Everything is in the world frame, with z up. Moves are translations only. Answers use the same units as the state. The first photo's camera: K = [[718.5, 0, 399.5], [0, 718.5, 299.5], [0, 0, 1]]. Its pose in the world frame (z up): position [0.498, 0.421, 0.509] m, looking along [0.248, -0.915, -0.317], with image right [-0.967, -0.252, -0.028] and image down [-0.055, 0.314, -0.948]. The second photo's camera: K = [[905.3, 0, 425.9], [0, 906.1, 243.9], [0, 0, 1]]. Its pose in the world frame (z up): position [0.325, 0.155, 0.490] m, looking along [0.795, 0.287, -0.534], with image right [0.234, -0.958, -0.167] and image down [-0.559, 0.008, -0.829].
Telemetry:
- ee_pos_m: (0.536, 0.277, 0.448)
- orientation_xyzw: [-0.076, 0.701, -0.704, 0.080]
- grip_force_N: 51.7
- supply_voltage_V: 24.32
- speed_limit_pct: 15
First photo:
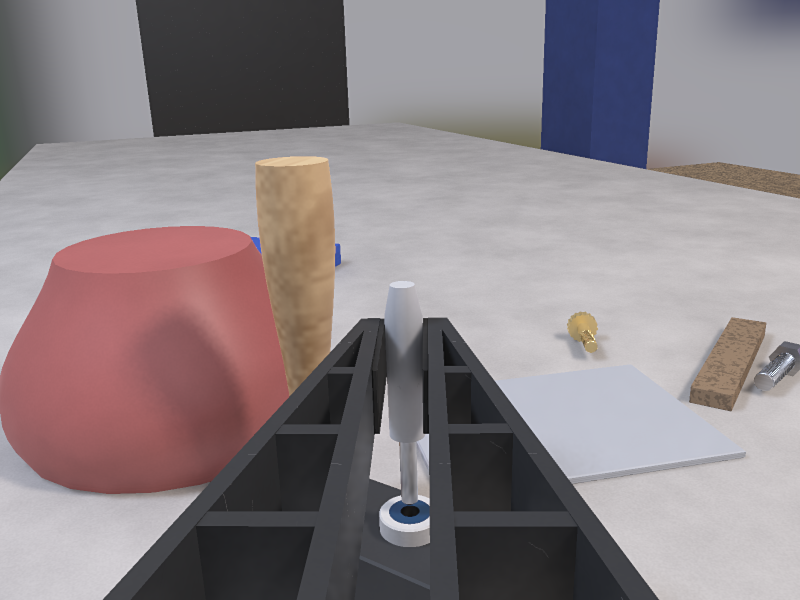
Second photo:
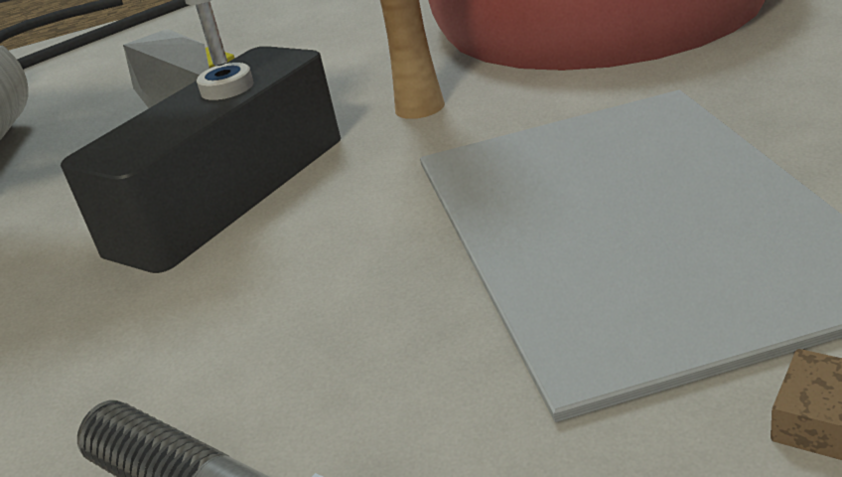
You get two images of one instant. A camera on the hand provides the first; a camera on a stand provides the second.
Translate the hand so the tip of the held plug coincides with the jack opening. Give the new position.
(0.536, 0.277, 0.445)
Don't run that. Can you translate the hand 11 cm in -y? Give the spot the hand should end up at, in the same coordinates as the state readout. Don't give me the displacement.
(0.536, 0.167, 0.448)
